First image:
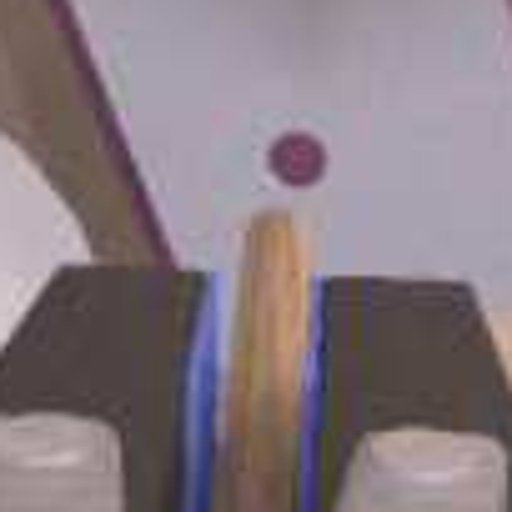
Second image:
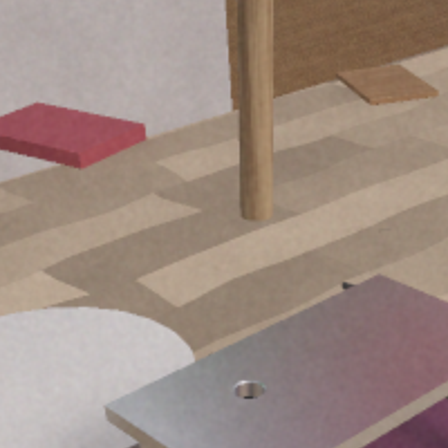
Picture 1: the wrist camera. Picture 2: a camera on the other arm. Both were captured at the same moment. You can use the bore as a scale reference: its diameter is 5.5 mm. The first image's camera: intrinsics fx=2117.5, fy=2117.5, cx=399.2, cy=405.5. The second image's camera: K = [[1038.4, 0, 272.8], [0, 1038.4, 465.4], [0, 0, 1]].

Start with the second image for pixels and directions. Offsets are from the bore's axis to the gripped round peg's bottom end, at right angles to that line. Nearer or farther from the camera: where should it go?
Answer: nearer

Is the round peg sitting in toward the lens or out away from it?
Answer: out

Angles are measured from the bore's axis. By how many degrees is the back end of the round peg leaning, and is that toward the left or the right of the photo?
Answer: 2.6°, toward the right.

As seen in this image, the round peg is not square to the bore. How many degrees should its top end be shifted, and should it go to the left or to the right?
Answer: 2.6 degrees, to the left

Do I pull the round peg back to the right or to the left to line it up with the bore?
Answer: left

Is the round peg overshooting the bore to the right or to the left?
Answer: right
